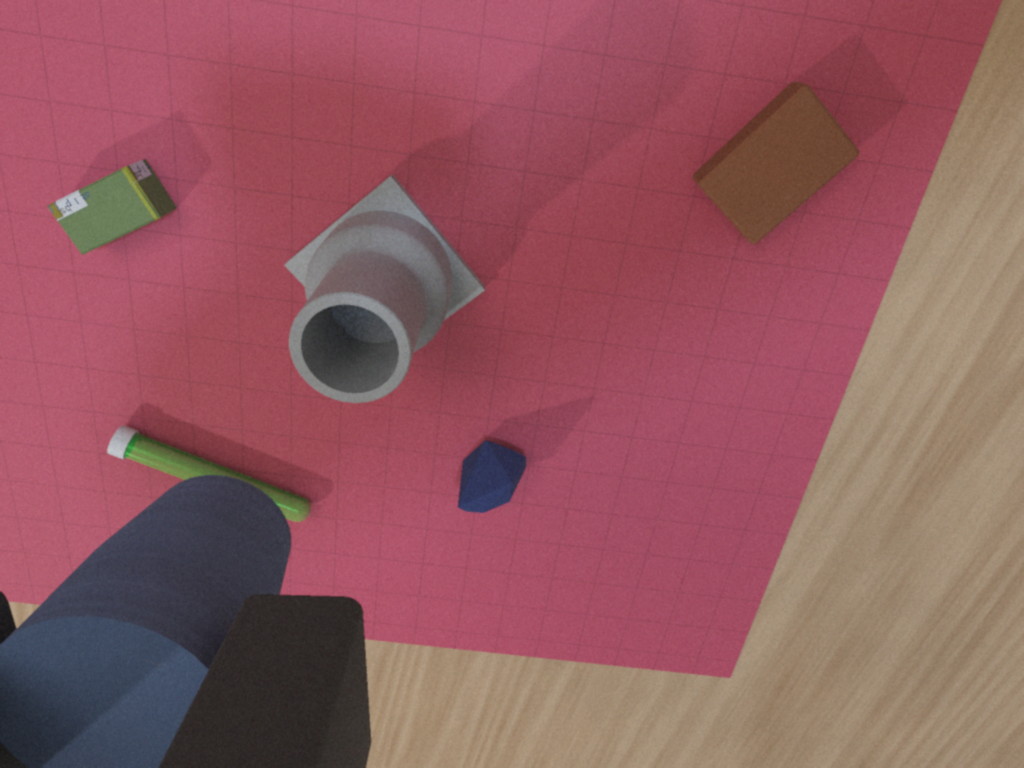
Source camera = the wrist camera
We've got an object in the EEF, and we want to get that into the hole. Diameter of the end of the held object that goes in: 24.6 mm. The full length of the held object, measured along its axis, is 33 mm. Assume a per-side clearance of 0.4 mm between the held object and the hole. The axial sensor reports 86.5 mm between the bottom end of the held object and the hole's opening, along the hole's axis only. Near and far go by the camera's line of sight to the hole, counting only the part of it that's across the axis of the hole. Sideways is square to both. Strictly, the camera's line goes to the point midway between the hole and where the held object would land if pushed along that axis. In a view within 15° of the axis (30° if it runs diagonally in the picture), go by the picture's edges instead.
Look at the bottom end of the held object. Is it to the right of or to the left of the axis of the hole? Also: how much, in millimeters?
left, 5.1 mm

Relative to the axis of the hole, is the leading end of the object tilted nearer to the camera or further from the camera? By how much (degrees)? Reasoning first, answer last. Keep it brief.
If it were straight, the object would be seen about 44° from end-on
It's seen about 39° from end-on
Its tail end leans 44 - 39 = 5° nearer to the camera, so its leading end points further from the camera
So: further, 5°

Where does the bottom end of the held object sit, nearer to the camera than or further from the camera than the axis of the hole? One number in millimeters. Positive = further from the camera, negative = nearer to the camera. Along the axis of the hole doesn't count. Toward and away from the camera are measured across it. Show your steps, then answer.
Leading end at x=222, y=534, hole at x=350, y=350
Gap along the axis ≈ 86.5 mm
Pushed straight in, it lands at x=344, y=315
Its miss has a component of 28.6 px nearer to the camera
Scale that way ≈ 3.48 px/mm
Offset = 28.6 / 3.48 = 8.2 mm
So: -8.2

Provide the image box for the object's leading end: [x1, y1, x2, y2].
[152, 474, 291, 590]

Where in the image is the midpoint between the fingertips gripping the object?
x=144, y=668

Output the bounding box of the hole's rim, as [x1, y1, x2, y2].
[301, 304, 398, 393]

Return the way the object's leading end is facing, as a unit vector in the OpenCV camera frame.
[-0.01, -0.38, 0.92]

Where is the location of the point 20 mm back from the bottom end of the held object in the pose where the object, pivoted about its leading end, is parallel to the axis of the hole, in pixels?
x=164, y=639

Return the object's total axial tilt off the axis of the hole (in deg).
5°
